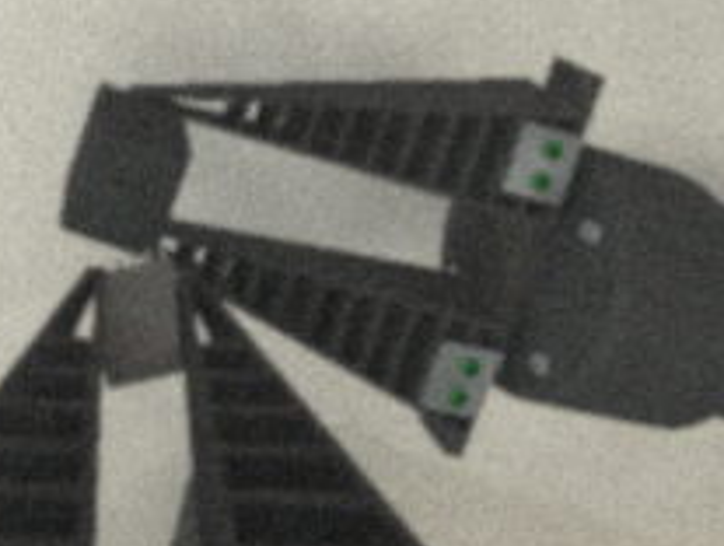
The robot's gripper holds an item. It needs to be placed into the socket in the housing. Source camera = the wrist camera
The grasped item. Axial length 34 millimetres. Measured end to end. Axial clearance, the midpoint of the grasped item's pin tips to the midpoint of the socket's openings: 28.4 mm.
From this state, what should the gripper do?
Turn the item 33° clockwise, as seen from its tail end. Then push it straight in.
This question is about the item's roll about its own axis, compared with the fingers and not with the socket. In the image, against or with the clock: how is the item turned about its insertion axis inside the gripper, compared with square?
against the clock
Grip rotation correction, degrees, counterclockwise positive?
-15°
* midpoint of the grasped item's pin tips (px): (140, 254)
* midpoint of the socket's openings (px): (137, 189)
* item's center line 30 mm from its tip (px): (143, 353)
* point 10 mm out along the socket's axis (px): (138, 209)
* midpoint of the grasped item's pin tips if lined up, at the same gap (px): (140, 254)
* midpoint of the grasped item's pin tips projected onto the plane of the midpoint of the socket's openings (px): (137, 189)
